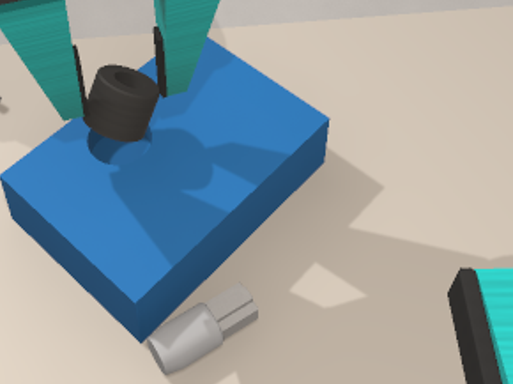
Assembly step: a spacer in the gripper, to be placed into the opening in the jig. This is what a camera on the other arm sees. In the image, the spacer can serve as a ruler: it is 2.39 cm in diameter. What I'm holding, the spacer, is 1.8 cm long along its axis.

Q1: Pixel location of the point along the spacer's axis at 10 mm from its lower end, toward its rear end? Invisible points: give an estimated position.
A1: (122,99)

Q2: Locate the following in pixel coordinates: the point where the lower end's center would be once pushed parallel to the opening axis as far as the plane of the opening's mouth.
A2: (116,146)

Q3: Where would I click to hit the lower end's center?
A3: (113,124)

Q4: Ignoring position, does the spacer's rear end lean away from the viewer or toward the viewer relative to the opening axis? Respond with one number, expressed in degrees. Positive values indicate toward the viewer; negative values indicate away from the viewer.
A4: -23

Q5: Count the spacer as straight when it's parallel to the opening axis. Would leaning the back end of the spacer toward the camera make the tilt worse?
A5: No

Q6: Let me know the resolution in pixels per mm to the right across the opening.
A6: 2.7

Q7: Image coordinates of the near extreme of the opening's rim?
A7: (123,164)

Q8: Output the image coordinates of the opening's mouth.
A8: (119,138)

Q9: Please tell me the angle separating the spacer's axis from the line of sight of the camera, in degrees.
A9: 65

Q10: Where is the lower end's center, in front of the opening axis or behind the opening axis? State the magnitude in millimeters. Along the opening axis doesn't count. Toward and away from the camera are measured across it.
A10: 4 mm in front

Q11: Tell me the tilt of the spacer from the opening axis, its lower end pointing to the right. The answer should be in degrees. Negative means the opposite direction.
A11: -26

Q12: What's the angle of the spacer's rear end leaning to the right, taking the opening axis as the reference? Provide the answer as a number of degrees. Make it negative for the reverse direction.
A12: +26

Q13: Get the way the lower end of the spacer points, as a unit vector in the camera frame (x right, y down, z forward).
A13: [-0.35, 0.90, 0.25]

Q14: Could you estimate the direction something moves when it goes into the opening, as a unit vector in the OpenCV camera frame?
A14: [0.03, 0.74, 0.67]
